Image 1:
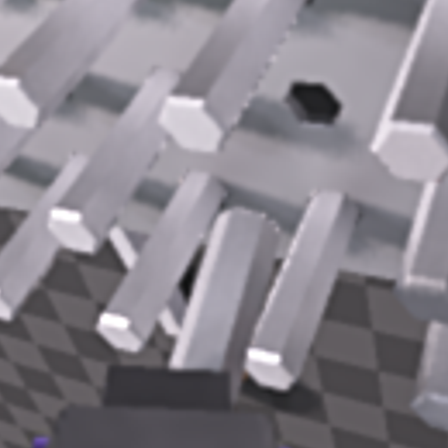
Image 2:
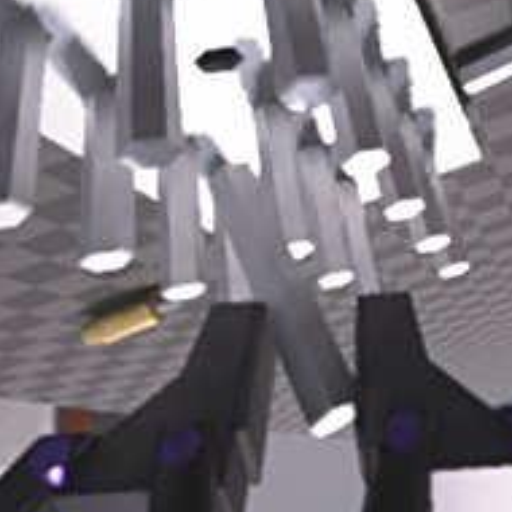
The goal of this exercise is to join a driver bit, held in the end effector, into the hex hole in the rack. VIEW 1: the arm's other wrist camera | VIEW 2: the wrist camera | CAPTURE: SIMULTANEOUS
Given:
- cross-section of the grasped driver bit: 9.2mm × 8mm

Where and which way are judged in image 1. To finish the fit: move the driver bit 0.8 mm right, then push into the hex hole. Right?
Not yet. Swing the driver bit's tail end 9° left and 14° closer to the camera, pivoting on its leading end. Twist it 13° counterclockwise, as seen from its tail end. Then make that move, and guide it straight in.
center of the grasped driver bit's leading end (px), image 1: (250, 220)
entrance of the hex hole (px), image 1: (313, 105)
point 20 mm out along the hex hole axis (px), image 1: (268, 196)
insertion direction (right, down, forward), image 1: [0.35, -0.59, 0.73]
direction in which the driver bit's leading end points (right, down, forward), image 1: [0.26, -0.80, 0.54]
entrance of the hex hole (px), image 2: (218, 60)
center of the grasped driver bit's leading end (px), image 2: (229, 176)
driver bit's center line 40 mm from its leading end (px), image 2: (328, 393)
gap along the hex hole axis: 25.1 mm
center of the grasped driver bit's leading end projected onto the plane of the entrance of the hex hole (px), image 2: (217, 63)
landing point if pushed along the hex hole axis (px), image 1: (309, 102)
